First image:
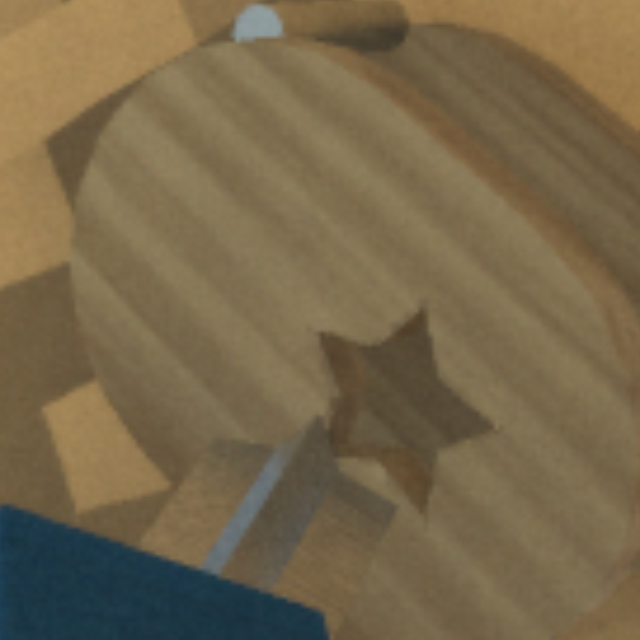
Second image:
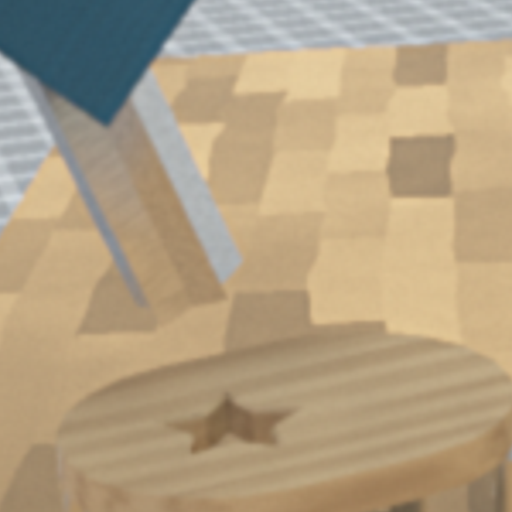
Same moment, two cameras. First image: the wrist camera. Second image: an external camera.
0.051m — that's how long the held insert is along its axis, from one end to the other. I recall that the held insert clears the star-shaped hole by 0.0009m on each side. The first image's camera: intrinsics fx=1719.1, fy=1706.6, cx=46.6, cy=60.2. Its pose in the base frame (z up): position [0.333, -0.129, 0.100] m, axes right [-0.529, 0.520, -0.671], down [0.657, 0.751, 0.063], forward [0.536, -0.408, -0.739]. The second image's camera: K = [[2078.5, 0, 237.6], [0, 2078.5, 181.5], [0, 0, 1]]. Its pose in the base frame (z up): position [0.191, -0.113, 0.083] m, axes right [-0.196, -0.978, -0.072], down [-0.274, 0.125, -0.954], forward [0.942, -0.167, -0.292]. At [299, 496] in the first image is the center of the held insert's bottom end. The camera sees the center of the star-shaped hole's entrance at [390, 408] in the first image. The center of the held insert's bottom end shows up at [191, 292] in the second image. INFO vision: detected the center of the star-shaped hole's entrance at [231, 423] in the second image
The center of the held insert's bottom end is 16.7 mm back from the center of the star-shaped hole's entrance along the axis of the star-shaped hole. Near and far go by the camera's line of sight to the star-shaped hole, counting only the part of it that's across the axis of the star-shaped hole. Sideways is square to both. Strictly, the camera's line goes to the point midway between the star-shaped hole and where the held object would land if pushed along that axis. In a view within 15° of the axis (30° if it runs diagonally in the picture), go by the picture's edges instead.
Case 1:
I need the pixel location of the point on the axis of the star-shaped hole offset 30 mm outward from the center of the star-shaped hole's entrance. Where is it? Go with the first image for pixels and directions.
[141, 509]
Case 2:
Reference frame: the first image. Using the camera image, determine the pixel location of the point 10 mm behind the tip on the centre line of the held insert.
[252, 575]
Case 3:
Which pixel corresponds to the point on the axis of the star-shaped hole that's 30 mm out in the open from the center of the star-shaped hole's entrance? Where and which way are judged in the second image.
[211, 172]
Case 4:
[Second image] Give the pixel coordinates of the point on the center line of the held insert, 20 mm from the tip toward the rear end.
[116, 140]
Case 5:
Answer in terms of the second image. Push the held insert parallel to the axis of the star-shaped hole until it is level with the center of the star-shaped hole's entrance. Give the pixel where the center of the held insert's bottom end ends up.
[203, 430]
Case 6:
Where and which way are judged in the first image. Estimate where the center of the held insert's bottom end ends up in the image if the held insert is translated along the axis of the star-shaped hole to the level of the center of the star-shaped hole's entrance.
[424, 440]
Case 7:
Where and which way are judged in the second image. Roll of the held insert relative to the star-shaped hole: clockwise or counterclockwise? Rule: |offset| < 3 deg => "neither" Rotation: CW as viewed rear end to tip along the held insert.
neither
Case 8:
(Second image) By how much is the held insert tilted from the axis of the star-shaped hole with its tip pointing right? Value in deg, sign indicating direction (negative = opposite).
19
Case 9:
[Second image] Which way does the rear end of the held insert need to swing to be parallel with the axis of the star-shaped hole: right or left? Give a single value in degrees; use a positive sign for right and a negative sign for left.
19
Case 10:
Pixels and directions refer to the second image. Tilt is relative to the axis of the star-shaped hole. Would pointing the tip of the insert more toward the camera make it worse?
No
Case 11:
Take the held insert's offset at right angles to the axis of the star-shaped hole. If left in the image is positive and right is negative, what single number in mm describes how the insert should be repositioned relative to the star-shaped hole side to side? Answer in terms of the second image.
-3 mm
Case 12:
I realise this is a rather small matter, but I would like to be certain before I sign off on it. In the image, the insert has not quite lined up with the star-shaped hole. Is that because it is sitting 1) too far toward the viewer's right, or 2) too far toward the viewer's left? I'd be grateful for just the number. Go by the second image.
2
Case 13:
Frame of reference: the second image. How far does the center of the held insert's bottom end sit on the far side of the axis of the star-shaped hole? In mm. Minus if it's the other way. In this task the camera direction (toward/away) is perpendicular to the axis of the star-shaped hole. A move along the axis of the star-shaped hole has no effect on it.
-1
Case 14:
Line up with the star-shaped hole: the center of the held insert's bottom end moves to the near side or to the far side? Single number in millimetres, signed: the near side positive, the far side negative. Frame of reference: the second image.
-1
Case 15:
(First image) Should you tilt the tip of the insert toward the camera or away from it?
toward
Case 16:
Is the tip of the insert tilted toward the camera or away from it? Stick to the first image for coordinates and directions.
away
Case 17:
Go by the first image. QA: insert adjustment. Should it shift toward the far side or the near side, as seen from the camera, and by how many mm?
Far side, 2 mm
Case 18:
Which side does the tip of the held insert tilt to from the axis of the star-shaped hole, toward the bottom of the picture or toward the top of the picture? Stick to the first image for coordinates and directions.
Up
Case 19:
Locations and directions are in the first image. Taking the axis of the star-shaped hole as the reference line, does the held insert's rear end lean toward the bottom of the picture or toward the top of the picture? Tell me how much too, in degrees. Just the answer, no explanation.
Down, 19 deg
